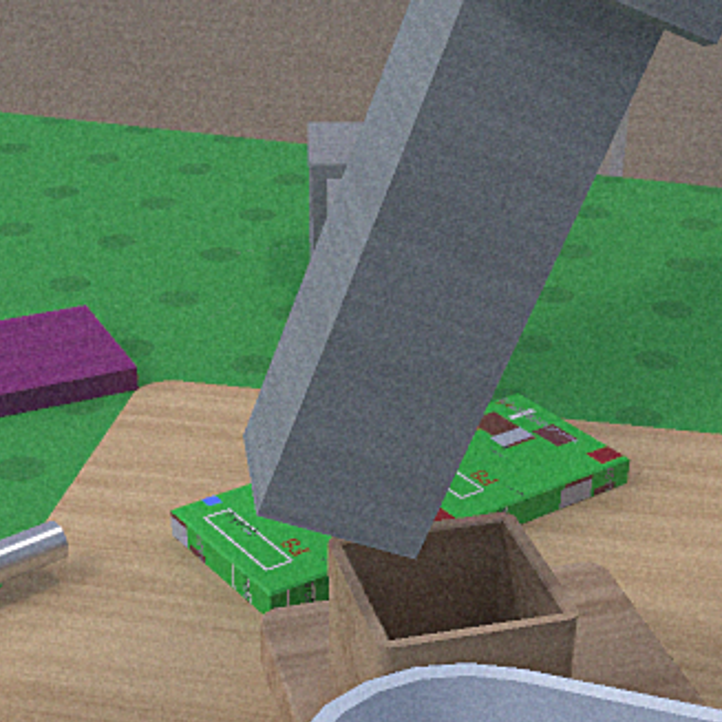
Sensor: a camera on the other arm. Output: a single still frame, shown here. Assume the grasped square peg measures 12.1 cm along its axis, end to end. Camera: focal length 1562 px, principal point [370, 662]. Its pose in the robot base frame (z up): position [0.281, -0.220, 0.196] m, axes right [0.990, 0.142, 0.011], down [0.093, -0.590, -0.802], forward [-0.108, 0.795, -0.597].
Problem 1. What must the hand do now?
Tilt the grasped square peg's tail end 21.1° to the left and 5.0° nearer to the camera, pivoting on its lower end. Twist it 7.8° anticlockwise, as seen from its tail end. Shift the grasped square peg 20.5 mm to the right and 6.6 mm further from the camera. Then slide it straight in.
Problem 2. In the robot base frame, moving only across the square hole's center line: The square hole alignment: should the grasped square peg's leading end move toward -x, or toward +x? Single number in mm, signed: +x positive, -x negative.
19.5
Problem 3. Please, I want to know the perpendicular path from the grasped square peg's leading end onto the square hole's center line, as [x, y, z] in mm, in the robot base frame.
[19.5, 9.0, 0.0]
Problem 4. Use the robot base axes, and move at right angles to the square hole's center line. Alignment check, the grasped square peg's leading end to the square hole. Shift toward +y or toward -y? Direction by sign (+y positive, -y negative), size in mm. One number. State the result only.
9.0
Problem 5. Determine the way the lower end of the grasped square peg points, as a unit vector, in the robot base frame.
[-0.35, -0.12, -0.93]
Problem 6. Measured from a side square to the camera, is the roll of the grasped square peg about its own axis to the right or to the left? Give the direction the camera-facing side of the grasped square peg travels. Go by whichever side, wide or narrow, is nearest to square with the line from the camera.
Right
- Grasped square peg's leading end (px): [327, 495]
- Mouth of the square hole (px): [449, 575]
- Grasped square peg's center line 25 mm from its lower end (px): [385, 357]
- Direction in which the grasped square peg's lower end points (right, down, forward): [-0.37, 0.79, 0.49]
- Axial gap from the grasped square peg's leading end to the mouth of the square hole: 19.1 mm
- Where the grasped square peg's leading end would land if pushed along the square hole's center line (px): [327, 594]
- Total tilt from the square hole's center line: 21.6°
